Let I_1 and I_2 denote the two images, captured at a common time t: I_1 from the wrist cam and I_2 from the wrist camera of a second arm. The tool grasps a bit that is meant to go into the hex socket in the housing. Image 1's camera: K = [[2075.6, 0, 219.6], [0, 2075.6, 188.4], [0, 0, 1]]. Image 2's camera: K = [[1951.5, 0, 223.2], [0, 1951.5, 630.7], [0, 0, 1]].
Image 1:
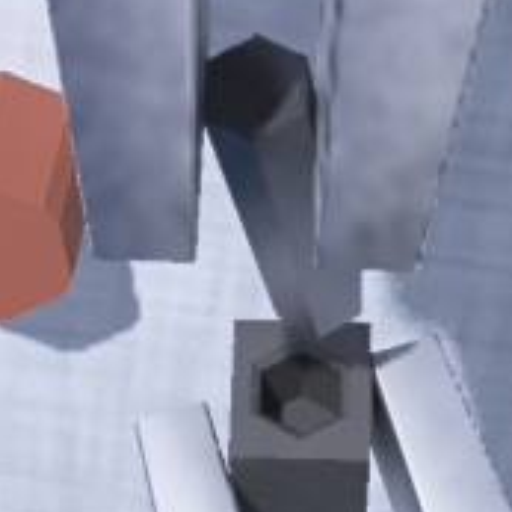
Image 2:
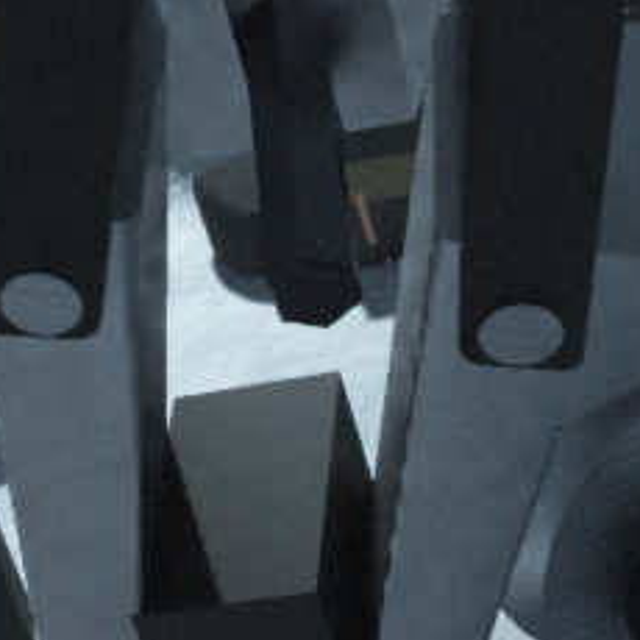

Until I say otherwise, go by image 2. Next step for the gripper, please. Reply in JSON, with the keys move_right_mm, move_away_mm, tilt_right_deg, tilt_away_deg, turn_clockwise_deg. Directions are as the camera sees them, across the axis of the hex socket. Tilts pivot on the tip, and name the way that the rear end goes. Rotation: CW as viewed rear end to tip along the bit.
{"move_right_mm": -1.2, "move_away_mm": 1.6, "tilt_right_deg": 10, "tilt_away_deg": 6, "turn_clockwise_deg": 0}
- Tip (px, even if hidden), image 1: [320, 294]
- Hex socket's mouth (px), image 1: [300, 388]
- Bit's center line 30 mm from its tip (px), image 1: [272, 143]
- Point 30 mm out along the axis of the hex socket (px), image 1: [300, 215]
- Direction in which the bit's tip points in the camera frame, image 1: [0.16, 0.41, 0.90]
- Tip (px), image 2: [316, 298]
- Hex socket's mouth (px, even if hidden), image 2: [280, 456]
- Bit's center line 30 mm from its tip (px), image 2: [290, 81]
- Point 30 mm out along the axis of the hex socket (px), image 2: [310, 239]
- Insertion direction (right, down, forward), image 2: [-0.11, 0.71, -0.70]
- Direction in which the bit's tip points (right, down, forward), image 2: [0.05, 0.79, -0.62]
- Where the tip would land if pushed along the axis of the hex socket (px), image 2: [298, 443]
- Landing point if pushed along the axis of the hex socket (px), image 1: [318, 398]
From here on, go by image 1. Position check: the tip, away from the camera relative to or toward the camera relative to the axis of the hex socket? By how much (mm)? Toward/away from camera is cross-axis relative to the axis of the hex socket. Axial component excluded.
Toward, 1.1 mm
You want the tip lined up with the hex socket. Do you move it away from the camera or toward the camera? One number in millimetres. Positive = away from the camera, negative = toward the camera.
1.1
